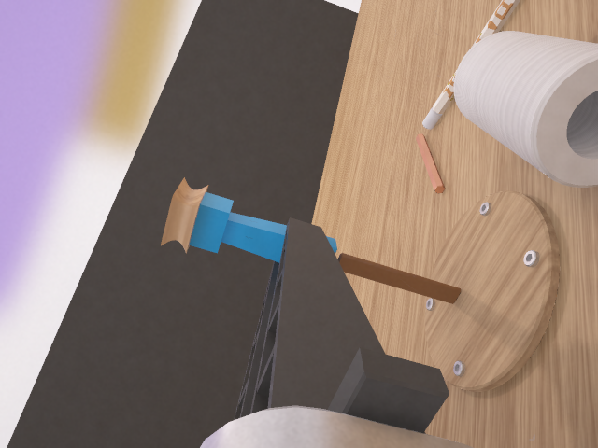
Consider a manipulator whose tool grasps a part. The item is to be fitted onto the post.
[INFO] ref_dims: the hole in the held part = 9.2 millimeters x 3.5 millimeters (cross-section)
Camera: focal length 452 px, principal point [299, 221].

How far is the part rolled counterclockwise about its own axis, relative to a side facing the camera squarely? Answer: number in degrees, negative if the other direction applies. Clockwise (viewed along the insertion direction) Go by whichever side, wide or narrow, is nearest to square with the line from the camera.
-28

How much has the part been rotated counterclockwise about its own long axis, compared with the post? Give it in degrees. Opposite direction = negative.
0

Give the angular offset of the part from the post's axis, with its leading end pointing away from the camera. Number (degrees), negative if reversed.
0

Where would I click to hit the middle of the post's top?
[337, 260]

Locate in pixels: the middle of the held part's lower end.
[330, 258]

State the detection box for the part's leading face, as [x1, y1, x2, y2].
[324, 238, 337, 277]

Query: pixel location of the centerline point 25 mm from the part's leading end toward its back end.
[275, 241]

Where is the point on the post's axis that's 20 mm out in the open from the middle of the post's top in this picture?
[293, 247]

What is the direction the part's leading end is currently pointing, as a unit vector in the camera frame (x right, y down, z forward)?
[0.95, 0.29, 0.15]

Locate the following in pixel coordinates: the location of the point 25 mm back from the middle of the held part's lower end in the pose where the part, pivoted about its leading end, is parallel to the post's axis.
[275, 241]

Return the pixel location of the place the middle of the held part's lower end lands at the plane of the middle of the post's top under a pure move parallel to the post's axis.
[337, 260]
